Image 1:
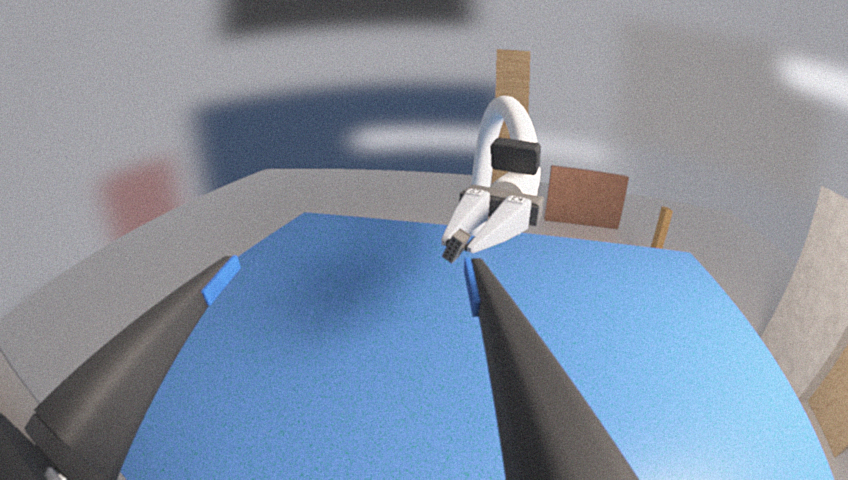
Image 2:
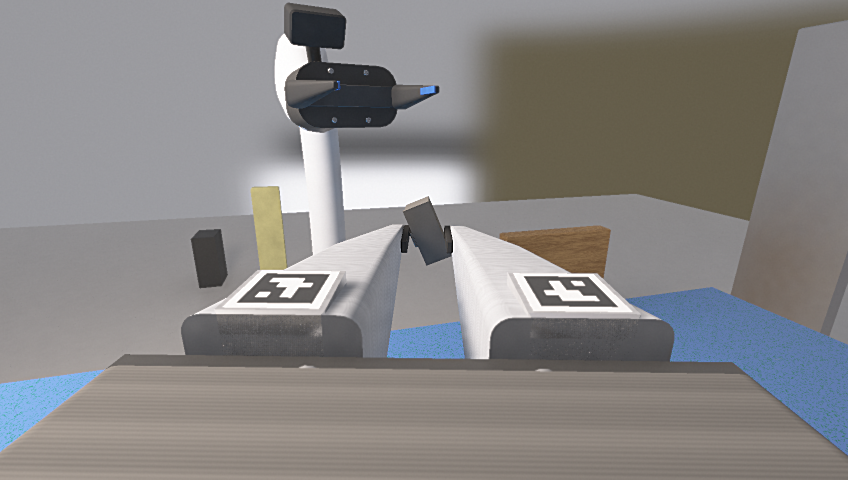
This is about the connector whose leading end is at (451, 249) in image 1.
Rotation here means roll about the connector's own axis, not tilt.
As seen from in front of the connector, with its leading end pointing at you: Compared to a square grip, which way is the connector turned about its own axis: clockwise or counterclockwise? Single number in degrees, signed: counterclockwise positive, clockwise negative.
-23
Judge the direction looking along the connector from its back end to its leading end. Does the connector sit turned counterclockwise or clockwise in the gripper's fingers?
counterclockwise
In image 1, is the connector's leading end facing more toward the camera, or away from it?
toward
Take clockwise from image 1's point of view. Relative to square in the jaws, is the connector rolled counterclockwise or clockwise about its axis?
clockwise
